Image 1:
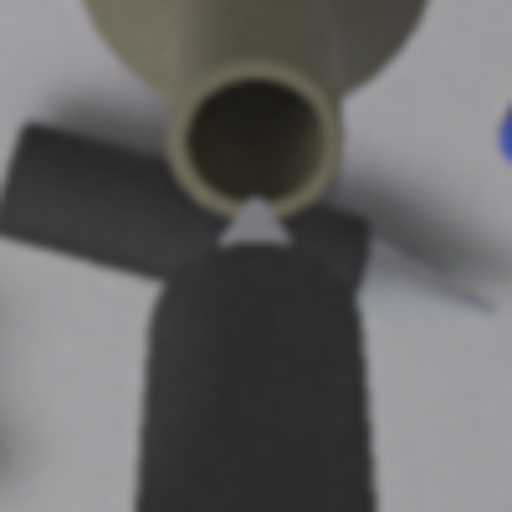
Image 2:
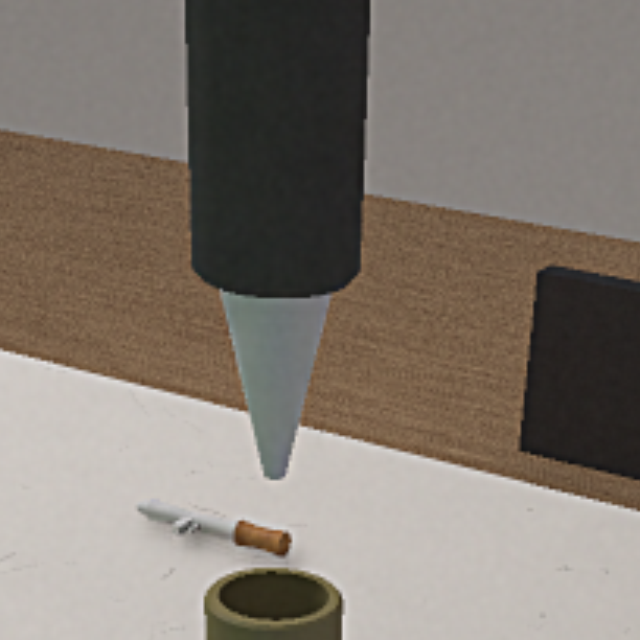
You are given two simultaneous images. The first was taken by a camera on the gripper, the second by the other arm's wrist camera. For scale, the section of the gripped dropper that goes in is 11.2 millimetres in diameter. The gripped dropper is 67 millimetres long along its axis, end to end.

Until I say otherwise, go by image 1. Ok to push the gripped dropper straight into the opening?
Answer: Yes. It's lined up and straight, so guide it straight in.
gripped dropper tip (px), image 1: (256, 212)
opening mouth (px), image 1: (256, 141)
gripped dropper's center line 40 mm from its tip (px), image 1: (256, 481)
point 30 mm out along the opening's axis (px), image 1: (256, 312)
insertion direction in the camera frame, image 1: [0.00, -0.37, 0.93]
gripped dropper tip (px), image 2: (274, 475)
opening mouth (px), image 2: (273, 595)
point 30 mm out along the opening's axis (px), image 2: (275, 308)
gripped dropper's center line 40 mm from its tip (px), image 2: (277, 31)
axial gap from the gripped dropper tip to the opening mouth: 13.4 mm
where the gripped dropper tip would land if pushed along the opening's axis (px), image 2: (273, 595)
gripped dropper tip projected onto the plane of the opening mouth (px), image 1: (256, 141)
